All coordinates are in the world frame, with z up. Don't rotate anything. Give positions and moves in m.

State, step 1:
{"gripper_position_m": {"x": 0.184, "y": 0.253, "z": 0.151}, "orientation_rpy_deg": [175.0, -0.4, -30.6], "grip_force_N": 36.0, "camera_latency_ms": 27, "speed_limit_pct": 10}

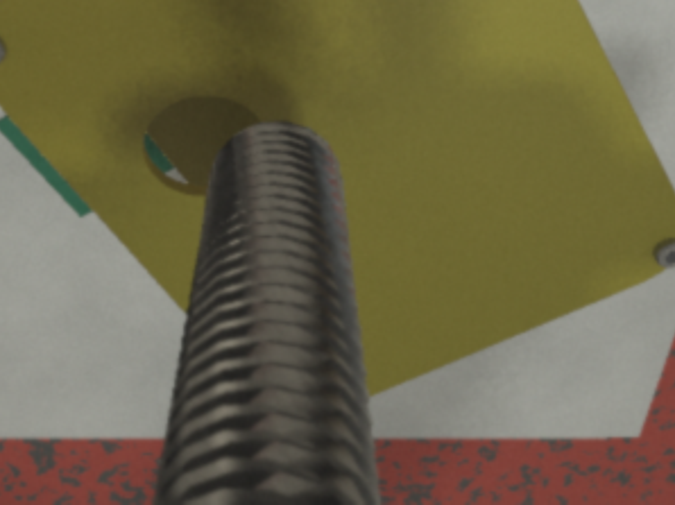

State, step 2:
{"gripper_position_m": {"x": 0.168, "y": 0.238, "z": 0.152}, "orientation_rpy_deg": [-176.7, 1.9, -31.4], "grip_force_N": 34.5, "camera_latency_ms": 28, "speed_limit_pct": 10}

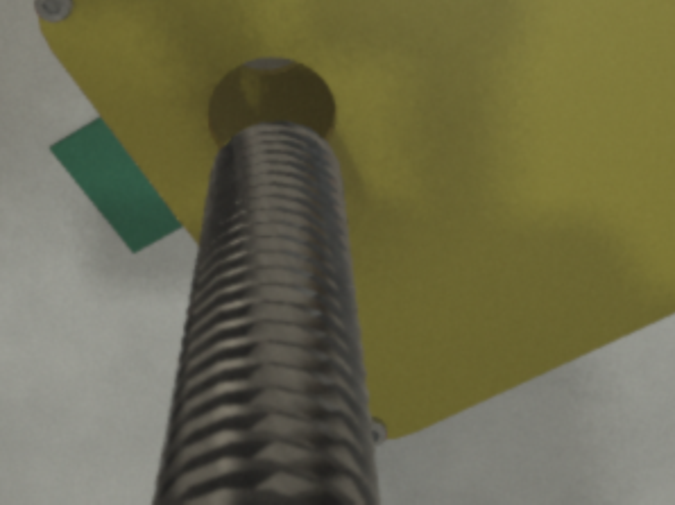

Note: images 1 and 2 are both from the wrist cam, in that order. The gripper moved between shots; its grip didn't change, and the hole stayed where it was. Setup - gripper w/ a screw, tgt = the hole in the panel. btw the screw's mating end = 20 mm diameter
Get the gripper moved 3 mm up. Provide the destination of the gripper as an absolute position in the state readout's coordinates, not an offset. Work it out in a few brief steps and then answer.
Now at {"x": 0.168, "y": 0.238, "z": 0.152}
Move by {"x": 0.000, "y": 0.000, "z": 0.003}
x: 0.168 + 0.000 = 0.168
y: 0.238 + 0.000 = 0.238
z: 0.152 + 0.003 = 0.155
Final answer: {"x": 0.168, "y": 0.238, "z": 0.155}
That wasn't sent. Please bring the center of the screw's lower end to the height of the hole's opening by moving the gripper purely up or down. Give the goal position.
{"x": 0.168, "y": 0.238, "z": 0.139}
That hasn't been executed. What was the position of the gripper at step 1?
{"x": 0.184, "y": 0.253, "z": 0.151}
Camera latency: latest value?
28 ms
